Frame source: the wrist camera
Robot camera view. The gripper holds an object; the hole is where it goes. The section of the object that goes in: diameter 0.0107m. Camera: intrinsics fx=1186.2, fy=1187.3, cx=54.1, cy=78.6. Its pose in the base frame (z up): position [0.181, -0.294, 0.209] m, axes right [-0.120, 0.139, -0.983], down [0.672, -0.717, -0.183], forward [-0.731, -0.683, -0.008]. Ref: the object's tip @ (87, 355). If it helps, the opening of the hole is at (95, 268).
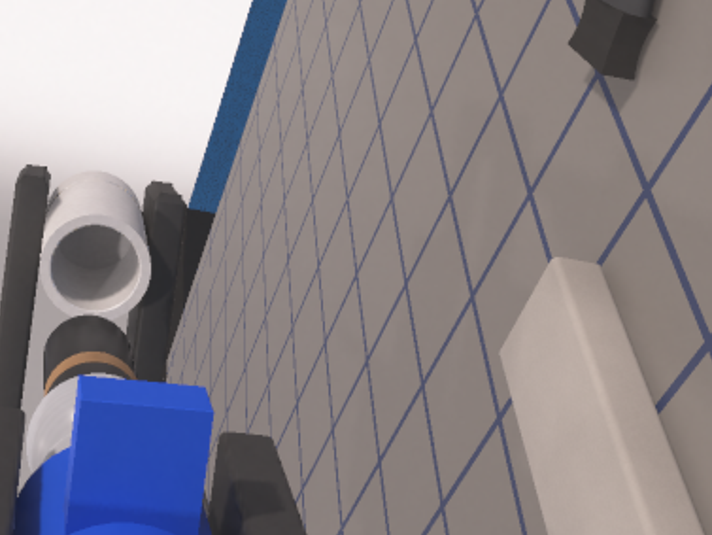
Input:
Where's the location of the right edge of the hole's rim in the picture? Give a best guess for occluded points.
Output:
(139, 267)
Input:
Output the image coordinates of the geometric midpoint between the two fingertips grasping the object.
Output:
(111, 506)
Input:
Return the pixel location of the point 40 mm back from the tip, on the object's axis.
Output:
(108, 533)
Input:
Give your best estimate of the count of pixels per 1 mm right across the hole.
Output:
7.3
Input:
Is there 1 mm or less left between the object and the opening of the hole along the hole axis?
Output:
no
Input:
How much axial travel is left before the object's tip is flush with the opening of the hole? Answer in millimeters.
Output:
20.6 mm
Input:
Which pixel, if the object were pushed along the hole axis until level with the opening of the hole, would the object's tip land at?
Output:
(86, 297)
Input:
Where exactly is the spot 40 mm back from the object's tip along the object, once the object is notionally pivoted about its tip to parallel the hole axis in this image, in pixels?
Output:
(88, 531)
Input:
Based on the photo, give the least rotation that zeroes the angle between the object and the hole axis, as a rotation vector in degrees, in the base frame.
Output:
[1, -2, 0]
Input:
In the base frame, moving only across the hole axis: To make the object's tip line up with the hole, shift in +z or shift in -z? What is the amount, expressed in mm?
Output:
-z, 0.4 mm
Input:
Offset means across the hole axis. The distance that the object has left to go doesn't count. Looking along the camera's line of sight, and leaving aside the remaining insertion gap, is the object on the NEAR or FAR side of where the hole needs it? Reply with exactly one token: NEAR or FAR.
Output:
FAR
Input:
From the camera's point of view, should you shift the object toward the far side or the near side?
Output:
The near side
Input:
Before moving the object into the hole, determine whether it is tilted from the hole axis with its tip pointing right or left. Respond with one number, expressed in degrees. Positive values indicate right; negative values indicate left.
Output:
-2.4
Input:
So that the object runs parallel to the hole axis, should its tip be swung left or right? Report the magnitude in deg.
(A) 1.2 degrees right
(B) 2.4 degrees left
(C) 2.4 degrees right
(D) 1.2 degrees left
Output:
C
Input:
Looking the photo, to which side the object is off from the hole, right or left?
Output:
Left
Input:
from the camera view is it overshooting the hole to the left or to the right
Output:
to the left
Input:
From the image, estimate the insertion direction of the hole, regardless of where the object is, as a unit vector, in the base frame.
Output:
[-0.83, -0.56, 0.00]
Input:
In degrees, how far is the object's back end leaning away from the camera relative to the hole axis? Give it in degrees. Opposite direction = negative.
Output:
+0.3
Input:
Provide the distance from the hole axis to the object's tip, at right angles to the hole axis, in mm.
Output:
4.4 mm
